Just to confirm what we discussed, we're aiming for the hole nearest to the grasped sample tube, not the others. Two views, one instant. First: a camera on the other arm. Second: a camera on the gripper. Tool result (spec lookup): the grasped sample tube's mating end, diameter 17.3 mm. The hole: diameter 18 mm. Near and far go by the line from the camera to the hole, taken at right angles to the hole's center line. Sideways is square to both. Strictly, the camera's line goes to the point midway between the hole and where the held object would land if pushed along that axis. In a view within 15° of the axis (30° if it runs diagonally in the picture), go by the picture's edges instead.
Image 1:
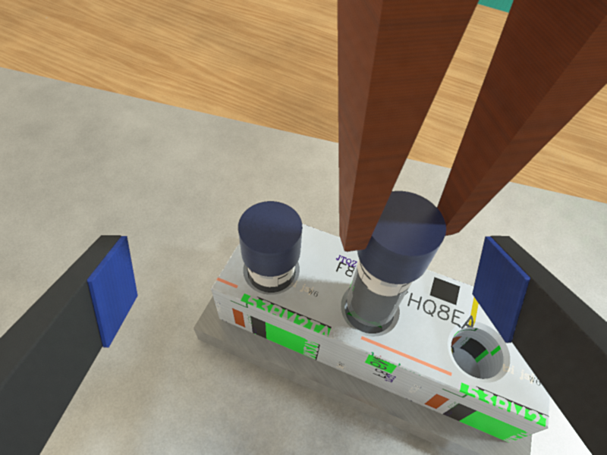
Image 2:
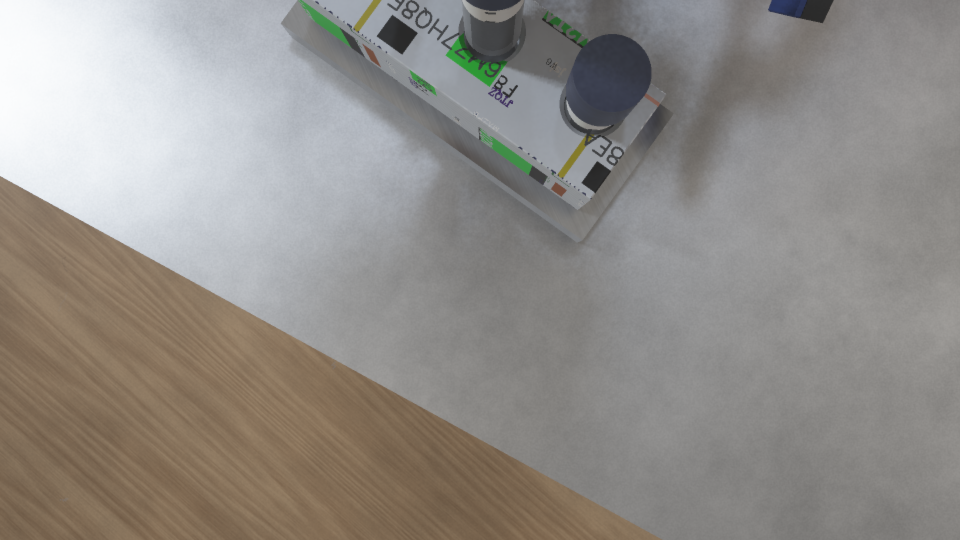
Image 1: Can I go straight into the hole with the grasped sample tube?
Yes. It's lined up and straight, so guide it straight in.
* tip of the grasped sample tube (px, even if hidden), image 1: [370, 304]
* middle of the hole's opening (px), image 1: [370, 307]
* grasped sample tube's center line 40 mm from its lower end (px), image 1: [396, 242]
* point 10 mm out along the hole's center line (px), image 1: [375, 295]
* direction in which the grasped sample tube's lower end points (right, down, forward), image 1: [-0.06, 0.59, 0.81]
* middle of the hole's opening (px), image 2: [492, 32]
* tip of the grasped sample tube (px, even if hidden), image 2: [492, 29]
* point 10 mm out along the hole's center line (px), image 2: [492, 18]
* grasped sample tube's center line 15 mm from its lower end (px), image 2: [493, 6]
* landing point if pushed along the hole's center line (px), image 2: [492, 33]
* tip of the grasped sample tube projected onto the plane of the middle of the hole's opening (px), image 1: [369, 307]
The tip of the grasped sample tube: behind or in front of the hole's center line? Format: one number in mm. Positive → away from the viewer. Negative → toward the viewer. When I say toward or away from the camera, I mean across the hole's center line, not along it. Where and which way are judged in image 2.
0
